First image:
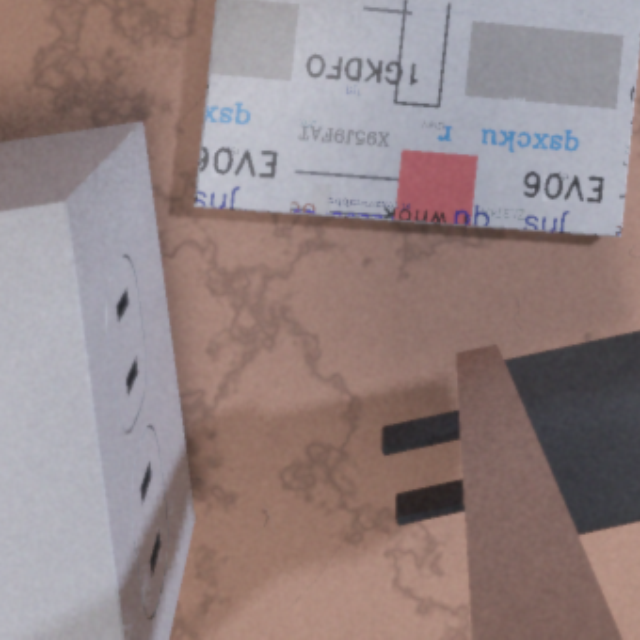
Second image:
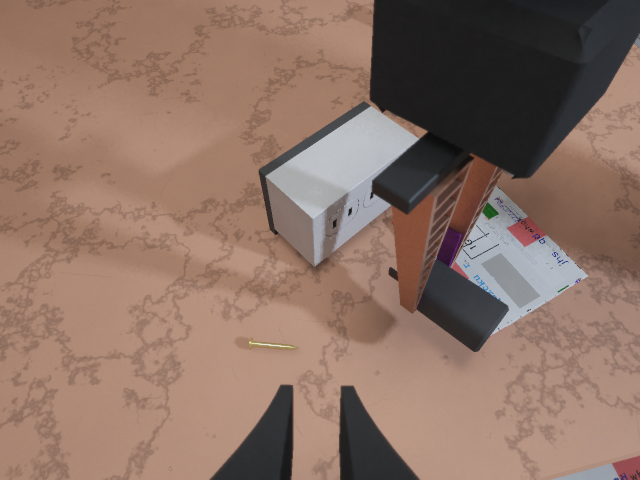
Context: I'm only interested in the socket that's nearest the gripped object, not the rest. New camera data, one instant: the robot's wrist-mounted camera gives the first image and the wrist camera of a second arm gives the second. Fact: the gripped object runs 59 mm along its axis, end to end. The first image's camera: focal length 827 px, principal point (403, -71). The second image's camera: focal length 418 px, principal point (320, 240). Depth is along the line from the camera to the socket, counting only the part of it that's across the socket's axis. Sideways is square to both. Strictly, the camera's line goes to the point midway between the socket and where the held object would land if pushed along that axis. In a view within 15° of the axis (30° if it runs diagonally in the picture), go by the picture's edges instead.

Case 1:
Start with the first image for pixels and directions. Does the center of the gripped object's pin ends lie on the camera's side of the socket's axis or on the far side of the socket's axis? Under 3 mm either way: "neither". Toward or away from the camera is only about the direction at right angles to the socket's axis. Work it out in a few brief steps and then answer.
The first image: tip at (388, 475), socket at (150, 517)
The second image: tip at (396, 263), socket at (342, 218)
Let g be the gap along the axis, d the offset away from the first image's camera, and s the offset downward in the first image
s ≈ 0.7 mm
In the first image it looks 41.1 mm out along the axis: 0.97 g + 0.23 d = 41.1
In the second image it looks -0.5 mm across the axis (down is positive): 0.87 d + 0.49 s = -0.5
Solving: g = 42.6 mm, d = -1.0 mm
Answer: neither

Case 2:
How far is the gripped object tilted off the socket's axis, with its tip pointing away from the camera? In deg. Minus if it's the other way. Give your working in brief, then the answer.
If it were straight, the gripped object would be seen about 90° from end-on
It's seen about 84° from end-on
Its rear end leans 90 - 84 = 6° towards the camera, so its tip points away from the camera
Answer: 6

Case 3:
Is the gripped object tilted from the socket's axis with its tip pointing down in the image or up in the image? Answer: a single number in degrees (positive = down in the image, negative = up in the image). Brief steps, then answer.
Tip at (388, 475)
30 mm back along its center line: (550, 439)
If it were straight, that would be at (549, 444)
The difference has a component of 4.0 px up in the image
At about 6.51 px/mm, that's 4.0 / 6.51 = 0.6 mm
Its rear end leans asin(0.6 / 30) = 1° that way, so its tip points down in the image
Answer: 1

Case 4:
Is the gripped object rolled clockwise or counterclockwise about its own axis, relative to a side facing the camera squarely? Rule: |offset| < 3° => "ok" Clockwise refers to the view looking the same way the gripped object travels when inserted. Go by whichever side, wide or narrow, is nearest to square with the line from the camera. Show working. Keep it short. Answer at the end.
Across its tip, its midline runs from (380, 437) to (396, 513)
Square to the camera, that would run from (382, 430) to (395, 523)
So it's rolled about 33° counterclockwise
Answer: Counterclockwise

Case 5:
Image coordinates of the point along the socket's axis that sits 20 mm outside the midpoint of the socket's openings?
(264, 495)

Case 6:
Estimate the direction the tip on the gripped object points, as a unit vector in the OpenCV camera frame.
[-0.98, 0.20, -0.02]

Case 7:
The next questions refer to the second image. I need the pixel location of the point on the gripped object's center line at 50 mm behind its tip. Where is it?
(476, 319)

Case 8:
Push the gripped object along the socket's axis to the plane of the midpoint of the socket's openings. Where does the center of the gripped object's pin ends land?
(342, 216)

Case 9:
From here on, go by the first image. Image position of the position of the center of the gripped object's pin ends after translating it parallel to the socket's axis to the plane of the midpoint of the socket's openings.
(149, 522)
